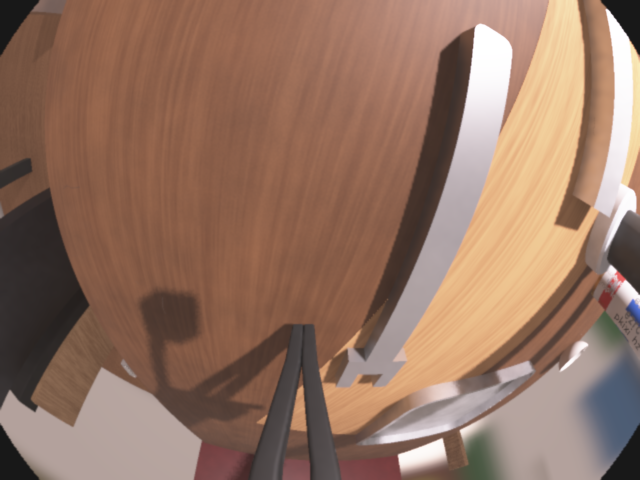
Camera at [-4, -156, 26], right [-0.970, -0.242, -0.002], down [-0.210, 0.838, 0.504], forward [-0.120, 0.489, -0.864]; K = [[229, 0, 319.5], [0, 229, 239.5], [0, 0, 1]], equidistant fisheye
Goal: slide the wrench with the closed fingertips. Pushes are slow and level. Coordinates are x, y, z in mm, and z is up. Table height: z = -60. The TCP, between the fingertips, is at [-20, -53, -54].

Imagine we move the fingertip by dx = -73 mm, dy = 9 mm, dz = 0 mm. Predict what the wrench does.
It slides, and turns counterclockwise by about 15° (seen from above).
